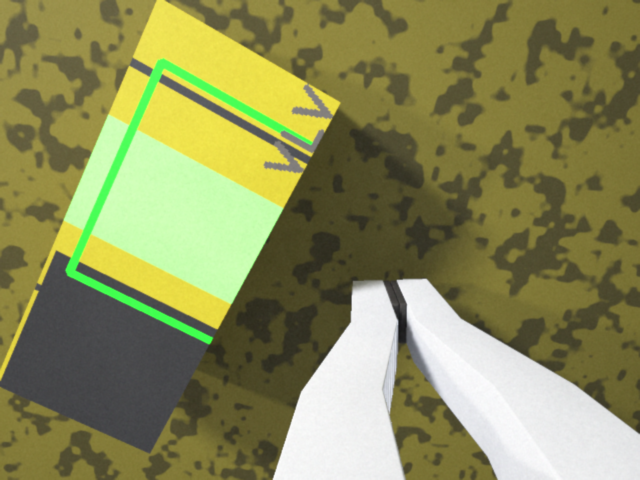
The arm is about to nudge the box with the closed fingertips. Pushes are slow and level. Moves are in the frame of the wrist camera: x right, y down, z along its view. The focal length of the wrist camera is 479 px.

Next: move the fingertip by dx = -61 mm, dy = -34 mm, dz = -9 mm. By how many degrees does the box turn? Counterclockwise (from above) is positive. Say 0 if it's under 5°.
41

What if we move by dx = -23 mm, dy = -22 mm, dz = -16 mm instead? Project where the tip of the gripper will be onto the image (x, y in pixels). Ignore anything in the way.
[304, 215]

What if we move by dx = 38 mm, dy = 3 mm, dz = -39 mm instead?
[616, 337]
